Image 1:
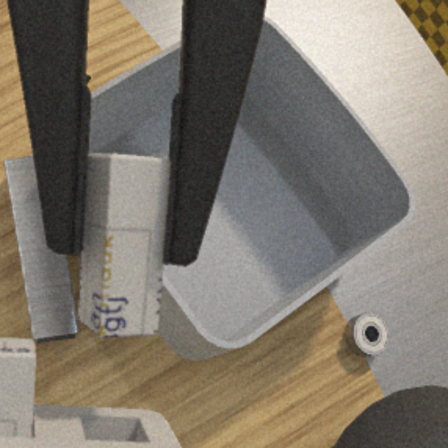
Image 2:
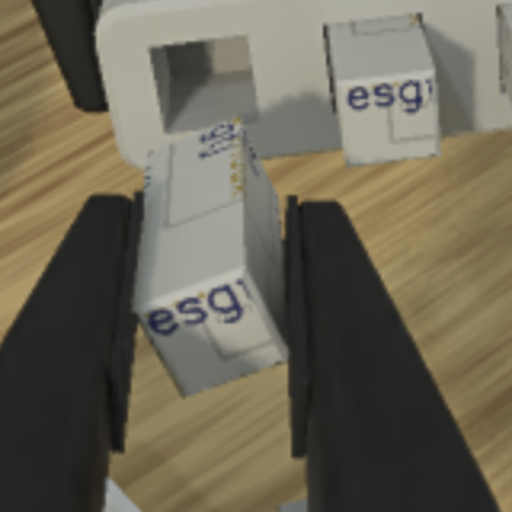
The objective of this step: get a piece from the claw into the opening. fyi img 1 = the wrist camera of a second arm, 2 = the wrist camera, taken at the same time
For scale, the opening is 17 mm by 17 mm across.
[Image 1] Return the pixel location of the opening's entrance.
(113, 428)
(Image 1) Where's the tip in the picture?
(116, 329)
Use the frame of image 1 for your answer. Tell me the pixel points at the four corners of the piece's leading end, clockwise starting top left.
(82, 322), (129, 321), (152, 336), (102, 337)
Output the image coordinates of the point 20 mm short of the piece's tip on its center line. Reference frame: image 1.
(122, 252)
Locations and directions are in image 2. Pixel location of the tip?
(213, 173)
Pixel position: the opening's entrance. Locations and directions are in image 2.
(205, 85)
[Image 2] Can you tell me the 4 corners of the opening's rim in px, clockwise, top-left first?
(148, 47), (247, 34), (260, 122), (164, 134)
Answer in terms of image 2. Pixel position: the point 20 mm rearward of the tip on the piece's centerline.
(213, 239)
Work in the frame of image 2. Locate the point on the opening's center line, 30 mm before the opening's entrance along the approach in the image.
(200, 171)
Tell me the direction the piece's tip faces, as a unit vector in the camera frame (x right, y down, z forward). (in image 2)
[0.00, -0.48, 0.88]
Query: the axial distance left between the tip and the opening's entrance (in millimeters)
27
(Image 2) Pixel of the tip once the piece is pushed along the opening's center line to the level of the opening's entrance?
(216, 97)
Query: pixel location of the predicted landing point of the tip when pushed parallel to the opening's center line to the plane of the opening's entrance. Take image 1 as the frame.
(106, 424)
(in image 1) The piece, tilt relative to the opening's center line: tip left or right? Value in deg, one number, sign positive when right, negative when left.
1
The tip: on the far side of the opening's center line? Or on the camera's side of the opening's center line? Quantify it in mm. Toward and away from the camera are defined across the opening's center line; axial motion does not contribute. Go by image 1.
2 mm to the far side
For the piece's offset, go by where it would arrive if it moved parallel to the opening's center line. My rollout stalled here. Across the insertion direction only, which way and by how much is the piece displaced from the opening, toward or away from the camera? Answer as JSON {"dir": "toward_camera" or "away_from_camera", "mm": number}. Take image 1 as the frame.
{"dir": "away_from_camera", "mm": 2}
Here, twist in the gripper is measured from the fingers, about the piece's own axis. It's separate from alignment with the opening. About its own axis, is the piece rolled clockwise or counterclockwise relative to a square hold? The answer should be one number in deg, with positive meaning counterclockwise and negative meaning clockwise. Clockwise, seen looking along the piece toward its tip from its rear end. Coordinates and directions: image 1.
25
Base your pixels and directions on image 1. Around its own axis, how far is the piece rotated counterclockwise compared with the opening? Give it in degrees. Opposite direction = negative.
15
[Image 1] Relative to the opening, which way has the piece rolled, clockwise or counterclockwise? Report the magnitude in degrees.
15° counterclockwise
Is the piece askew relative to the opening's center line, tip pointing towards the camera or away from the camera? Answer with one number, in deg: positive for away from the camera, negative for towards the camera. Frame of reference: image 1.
2
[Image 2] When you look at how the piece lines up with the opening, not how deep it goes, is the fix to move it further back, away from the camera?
No
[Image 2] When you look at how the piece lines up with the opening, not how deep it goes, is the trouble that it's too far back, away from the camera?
Yes
